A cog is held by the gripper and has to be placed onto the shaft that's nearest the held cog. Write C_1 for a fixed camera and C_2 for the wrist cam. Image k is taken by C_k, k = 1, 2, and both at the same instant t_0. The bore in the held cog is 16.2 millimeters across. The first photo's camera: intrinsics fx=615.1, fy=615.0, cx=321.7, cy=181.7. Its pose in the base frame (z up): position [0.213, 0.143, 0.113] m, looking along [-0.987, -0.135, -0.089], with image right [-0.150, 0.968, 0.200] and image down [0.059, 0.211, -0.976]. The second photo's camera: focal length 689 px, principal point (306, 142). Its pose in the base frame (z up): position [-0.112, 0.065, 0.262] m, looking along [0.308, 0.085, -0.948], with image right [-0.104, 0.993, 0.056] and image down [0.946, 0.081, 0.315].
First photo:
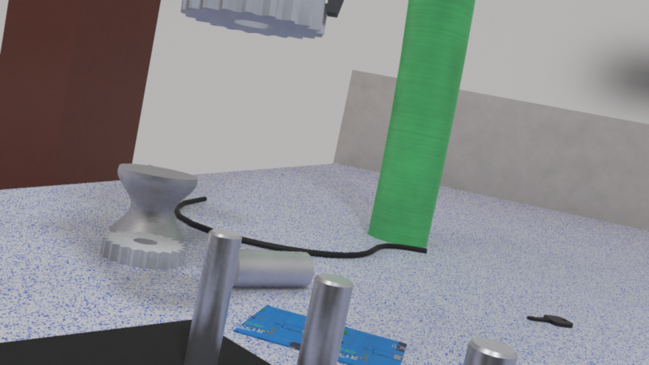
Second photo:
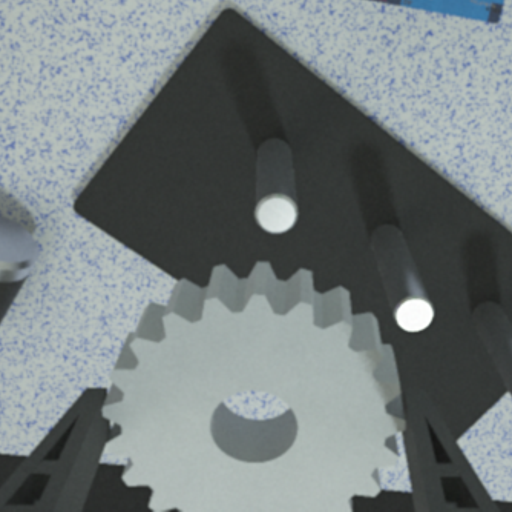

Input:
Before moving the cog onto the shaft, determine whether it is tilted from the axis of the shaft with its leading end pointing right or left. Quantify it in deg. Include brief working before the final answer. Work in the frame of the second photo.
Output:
Leading end at (258, 386)
10 mm back along its center line: (254, 421)
If it were straight, that would be at (257, 421)
The difference has a component of 3.1 px left
At about 5.39 px/mm, that's 3.1 / 5.39 = 0.6 mm
Its back end leans asin(0.6 / 10) = 3° that way, so its leading end points right
So: right, 3°
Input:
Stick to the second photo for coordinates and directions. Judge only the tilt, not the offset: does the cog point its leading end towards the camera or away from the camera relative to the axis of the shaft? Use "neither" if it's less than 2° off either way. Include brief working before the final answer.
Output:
If it were straight, the cog would be seen about 38° from end-on
It's seen about 38° from end-on
Its back end leans 38 - 38 = 0°
So: neither
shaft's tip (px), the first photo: (226, 232)
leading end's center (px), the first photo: (253, 24)
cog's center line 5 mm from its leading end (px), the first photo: (255, 11)
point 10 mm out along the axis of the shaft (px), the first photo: (230, 208)
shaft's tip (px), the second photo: (276, 215)
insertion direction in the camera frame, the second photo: [-0.06, -0.31, 0.95]
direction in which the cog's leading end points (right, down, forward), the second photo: [0.00, -0.32, 0.95]
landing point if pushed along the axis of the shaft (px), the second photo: (261, 215)
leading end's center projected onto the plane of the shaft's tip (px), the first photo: (214, 229)
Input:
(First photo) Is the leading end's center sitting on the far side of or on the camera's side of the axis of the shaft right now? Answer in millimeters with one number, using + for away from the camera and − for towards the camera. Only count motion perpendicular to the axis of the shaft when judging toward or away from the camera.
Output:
1.0
